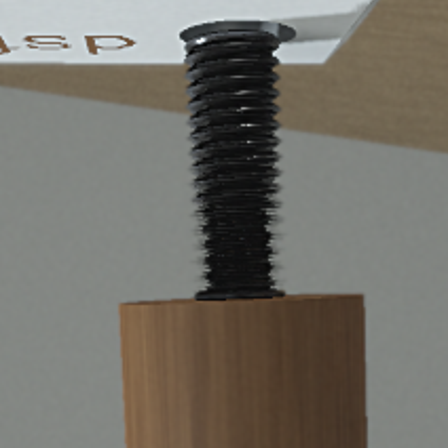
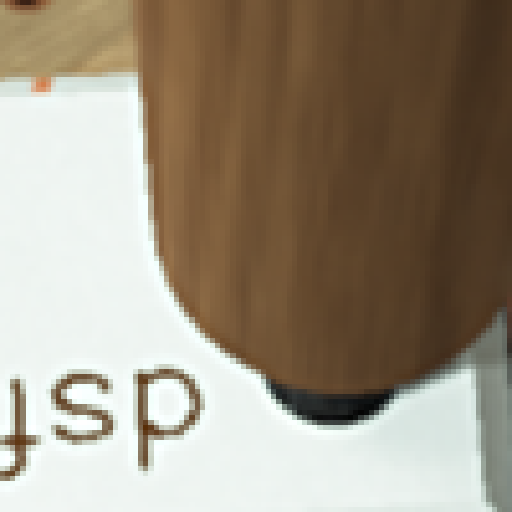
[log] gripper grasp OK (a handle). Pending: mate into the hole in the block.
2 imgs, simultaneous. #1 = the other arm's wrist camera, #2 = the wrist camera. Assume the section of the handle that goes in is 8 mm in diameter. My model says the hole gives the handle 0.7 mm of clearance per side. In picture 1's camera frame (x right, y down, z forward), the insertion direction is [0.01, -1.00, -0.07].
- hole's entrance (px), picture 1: [237, 35]
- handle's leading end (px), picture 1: [230, 40]
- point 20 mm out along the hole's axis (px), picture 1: [233, 281]
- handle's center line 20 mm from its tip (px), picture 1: [239, 285]
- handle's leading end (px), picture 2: [326, 360]
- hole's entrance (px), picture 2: [333, 355]
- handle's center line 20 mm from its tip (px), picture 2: [338, 223]
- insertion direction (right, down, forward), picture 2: [-0.03, 0.20, 0.98]
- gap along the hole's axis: 0.3 mm
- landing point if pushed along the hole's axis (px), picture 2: [326, 362]
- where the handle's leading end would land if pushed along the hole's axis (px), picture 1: [231, 36]

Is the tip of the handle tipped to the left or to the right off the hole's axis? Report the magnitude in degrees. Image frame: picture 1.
3° left

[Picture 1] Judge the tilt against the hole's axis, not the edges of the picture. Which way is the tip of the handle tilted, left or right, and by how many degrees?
Left, 3 degrees

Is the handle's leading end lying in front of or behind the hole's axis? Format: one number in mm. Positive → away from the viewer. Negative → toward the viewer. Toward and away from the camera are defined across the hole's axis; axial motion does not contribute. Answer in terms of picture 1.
0.4
